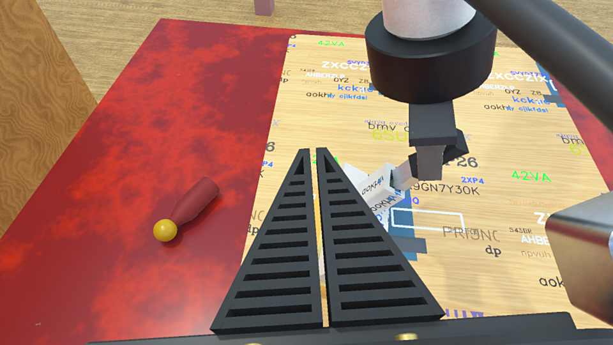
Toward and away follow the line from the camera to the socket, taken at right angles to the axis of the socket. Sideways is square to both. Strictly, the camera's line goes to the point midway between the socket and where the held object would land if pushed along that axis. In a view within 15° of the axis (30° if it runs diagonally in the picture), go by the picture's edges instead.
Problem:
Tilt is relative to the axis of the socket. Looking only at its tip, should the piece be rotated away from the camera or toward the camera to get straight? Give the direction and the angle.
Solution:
Away from the camera, 3°

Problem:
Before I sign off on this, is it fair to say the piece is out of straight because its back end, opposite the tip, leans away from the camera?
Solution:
Yes

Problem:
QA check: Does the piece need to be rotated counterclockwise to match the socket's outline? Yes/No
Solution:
No

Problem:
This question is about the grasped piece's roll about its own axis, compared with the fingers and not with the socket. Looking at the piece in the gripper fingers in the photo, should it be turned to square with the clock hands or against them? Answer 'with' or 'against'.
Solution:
with

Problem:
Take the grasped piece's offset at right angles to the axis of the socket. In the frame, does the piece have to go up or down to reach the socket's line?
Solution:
It has to go up in the frame.
